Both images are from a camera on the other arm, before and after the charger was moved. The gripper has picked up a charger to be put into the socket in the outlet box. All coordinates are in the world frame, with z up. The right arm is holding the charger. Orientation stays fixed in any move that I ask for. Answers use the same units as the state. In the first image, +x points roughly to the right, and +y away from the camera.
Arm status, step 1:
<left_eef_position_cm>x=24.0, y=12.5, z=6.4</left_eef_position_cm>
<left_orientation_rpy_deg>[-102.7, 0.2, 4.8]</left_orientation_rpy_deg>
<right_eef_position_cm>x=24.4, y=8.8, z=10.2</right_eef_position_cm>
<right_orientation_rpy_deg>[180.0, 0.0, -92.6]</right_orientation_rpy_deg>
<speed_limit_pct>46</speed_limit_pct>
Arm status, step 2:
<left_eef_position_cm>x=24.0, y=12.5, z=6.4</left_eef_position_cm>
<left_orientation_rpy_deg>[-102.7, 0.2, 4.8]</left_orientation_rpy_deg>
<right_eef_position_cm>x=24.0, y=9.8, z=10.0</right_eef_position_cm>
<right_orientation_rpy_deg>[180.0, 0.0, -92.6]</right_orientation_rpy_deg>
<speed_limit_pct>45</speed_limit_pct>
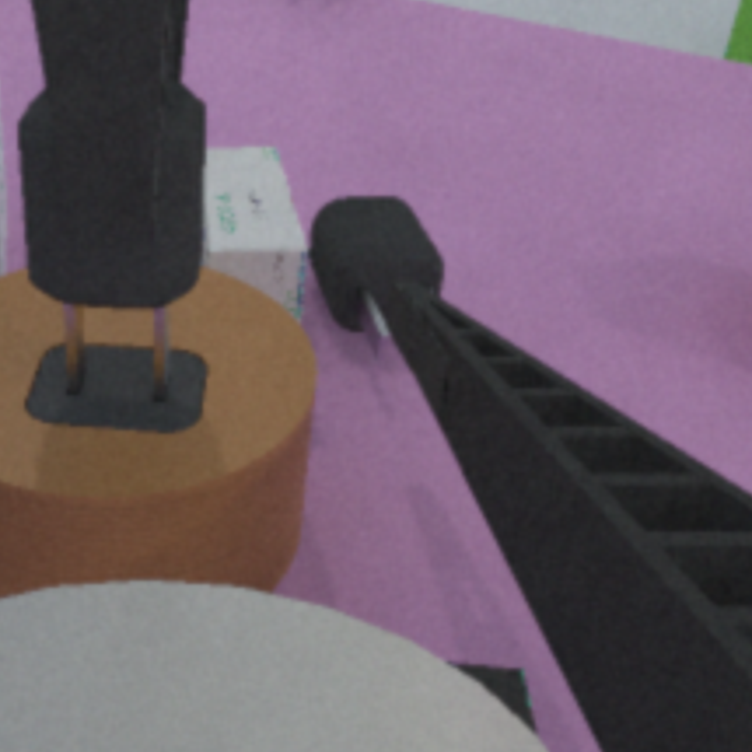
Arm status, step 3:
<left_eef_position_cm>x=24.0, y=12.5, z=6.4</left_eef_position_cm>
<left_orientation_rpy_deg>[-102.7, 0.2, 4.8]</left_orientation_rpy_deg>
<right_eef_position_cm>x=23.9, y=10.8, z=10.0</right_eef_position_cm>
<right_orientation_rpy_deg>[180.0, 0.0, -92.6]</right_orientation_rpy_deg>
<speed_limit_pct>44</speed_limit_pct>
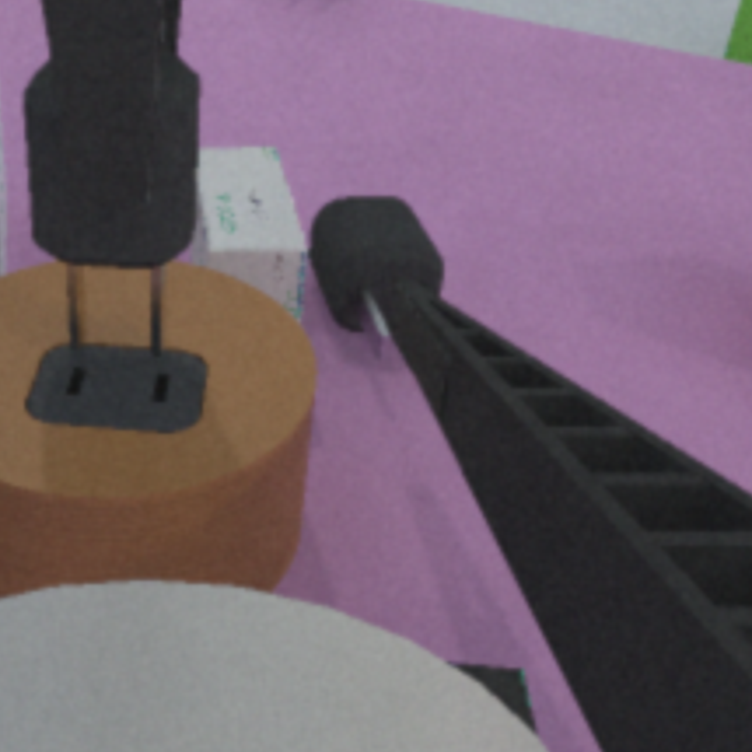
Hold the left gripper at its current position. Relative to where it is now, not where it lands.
x=0.0, y=0.0, z=0.0

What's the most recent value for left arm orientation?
[-102.7, 0.2, 4.8]
